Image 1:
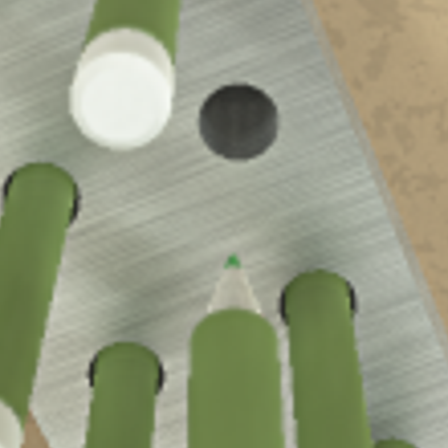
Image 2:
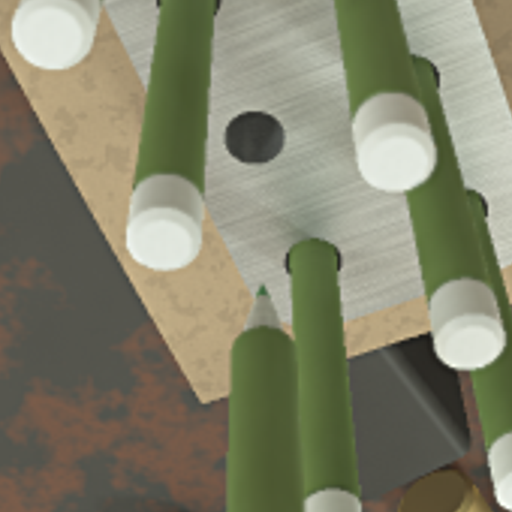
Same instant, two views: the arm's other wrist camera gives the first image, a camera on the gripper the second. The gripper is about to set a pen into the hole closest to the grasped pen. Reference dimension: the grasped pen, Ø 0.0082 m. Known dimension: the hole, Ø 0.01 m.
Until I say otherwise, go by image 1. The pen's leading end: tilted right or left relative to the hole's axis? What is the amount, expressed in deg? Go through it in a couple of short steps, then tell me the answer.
Leading end at [232, 257]
20 mm back along its center line: [234, 367]
If it were straight, that would be at [233, 347]
The difference has a component of 0.2 px right
At about 11.23 px/mm, that's 0.2 / 11.23 = 0.0 mm
Its rear end leans asin(0.0 / 20) = 0° that way
So: 0°

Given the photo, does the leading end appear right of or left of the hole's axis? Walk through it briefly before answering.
Leading end at [232, 257], hole at [238, 122]
Gap along the axis ≈ 41.0 mm
Pushed straight in, it lands at [231, 122]
Its miss has a component of 7.4 px left
Scale that way ≈ 8.21 px/mm
Offset = 7.4 / 8.21 = 0.9 mm
So: left

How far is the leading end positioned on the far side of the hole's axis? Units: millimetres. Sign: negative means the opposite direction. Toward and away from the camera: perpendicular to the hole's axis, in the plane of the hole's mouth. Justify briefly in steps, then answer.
Image 1: leading end at [232, 257], hole at [238, 122]
Image 2: leading end at [262, 287], hole at [254, 138]
Let g be the gap along the axis, d the offset away from image 1's camera, and s the offset to the right in image 1
s ≈ -0.9 mm
In image 1 it looks 13.4 mm out along the axis: 0.33 g + 0.94 d + 0.01 s = 13.4
In image 2 it looks 20.2 mm out along the axis: 0.49 g - 0.87 d + 0.01 s = 20.2
Solving: g = 41.0 mm, d = -0.1 mm
So: -0.1

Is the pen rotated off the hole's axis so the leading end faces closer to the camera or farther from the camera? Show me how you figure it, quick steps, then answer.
Leading end at [232, 257]
20 mm back along its center line: [234, 367]
If it were straight, that would be at [233, 347]
The difference has a component of 21.3 px farther from the camera
At about 9.99 px/mm, that's 21.3 / 9.99 = 2.1 mm
Its rear end leans asin(2.1 / 20) = 6° that way, so its leading end points closer to the camera
So: closer
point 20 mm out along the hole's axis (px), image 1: [240, 181]
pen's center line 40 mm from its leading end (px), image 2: [265, 472]
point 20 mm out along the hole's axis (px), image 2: [255, 204]
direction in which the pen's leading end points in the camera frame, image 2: [-0.01, -0.45, 0.89]
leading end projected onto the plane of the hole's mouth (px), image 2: [260, 138]

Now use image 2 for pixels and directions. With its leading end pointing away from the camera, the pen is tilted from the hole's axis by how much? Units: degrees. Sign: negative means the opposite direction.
6

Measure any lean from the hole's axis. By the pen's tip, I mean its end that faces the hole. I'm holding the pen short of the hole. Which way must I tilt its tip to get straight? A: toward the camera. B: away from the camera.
A
